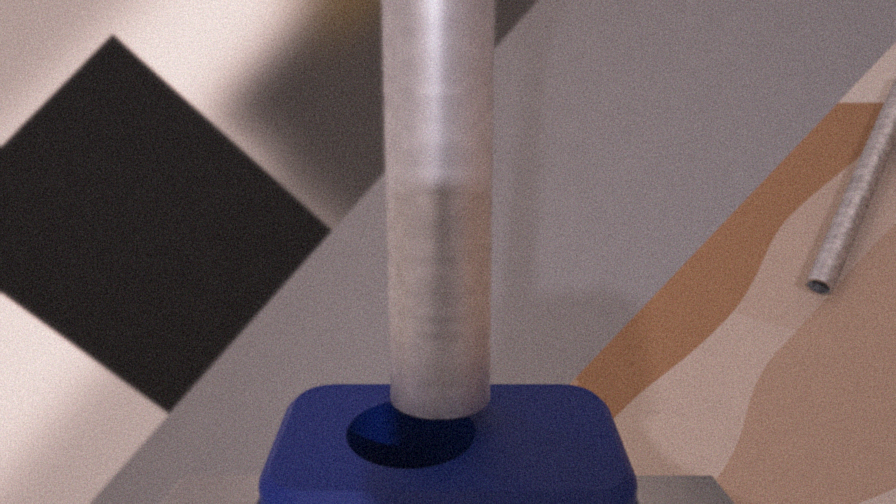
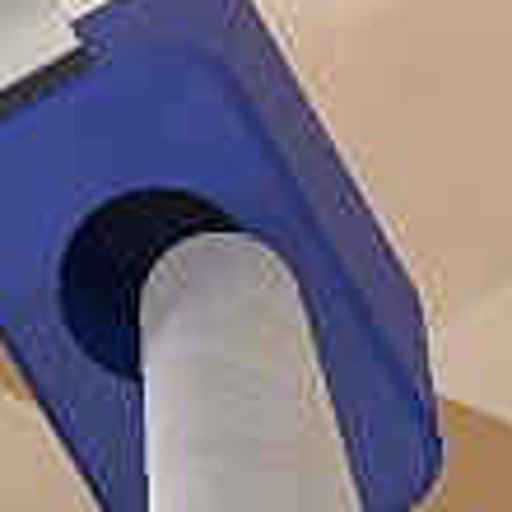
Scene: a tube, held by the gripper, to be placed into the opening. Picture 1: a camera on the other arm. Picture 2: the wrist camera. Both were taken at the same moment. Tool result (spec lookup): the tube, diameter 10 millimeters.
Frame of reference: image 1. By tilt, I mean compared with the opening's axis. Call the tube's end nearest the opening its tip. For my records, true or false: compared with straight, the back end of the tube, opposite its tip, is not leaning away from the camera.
False

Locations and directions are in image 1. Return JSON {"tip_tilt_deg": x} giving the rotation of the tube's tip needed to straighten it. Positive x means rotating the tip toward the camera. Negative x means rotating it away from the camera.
{"tip_tilt_deg": -4}

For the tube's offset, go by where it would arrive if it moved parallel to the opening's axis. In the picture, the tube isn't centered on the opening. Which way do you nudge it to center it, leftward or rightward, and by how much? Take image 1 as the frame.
Leftward, 3 mm

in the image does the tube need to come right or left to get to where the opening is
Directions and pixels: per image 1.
left

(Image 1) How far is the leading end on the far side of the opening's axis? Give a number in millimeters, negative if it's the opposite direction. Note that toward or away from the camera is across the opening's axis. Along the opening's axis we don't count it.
3

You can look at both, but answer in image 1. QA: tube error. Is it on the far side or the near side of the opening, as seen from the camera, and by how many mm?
Far side, 3 mm

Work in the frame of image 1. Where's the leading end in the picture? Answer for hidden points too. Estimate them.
(440, 396)

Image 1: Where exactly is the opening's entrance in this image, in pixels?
(411, 431)

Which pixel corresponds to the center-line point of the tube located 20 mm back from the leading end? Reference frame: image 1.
(439, 200)

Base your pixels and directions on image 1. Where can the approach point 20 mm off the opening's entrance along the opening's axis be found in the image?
(407, 236)

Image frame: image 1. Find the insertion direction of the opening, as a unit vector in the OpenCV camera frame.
[0.00, 0.95, 0.31]

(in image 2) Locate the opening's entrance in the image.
(159, 286)

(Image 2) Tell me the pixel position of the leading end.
(220, 311)

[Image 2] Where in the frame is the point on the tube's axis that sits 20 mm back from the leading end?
(231, 378)

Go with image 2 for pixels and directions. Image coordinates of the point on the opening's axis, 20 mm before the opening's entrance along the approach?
(144, 362)

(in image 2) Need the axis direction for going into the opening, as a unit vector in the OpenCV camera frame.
[-0.03, -0.19, 0.98]

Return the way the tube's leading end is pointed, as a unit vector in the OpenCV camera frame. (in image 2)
[-0.08, -0.16, 0.98]

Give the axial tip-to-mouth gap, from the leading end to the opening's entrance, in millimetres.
2

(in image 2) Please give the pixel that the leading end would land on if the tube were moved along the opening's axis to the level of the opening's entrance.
(221, 303)

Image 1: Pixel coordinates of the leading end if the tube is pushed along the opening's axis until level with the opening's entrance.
(440, 416)
